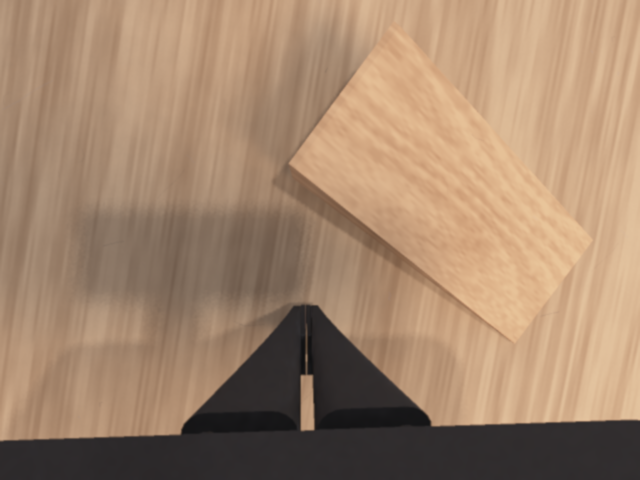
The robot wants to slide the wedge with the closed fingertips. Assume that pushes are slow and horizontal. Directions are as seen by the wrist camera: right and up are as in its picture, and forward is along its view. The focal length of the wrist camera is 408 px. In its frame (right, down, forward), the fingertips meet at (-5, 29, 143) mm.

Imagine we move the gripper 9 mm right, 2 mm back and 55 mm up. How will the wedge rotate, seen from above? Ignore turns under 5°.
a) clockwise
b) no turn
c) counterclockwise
a
